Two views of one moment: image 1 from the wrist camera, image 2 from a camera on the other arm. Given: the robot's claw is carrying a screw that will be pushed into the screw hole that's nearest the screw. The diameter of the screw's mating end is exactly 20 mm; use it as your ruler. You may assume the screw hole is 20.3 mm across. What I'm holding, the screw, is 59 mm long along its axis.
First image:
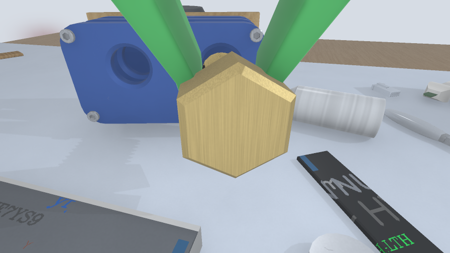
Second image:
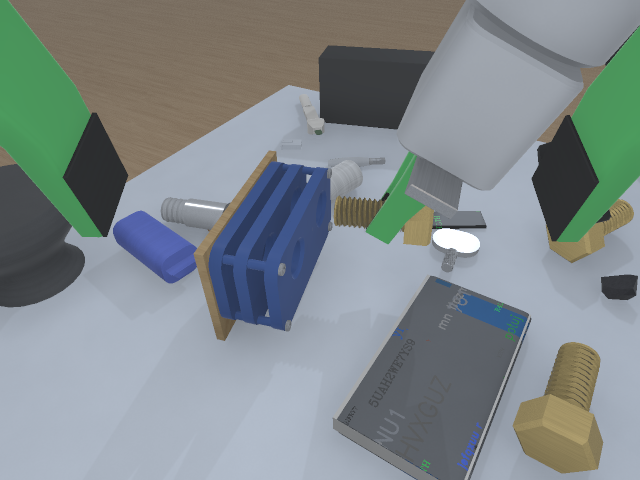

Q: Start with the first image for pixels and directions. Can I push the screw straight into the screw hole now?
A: No. Tilt the screw's back end 4° left, pivoting on its leading end. Then push it straight in.
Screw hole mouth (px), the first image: [220, 66]
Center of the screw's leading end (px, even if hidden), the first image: [221, 72]
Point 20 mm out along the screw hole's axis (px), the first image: [221, 79]
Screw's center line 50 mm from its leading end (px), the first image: [233, 116]
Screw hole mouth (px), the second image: [321, 208]
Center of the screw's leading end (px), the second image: [336, 210]
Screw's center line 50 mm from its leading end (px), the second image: [416, 217]
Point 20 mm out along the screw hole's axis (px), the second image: [351, 213]
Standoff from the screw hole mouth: 10.0 mm
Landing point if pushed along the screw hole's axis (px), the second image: [321, 208]
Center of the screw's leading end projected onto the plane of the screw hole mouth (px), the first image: [220, 66]
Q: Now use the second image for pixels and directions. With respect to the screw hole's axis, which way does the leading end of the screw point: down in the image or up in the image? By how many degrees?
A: Down, 4°
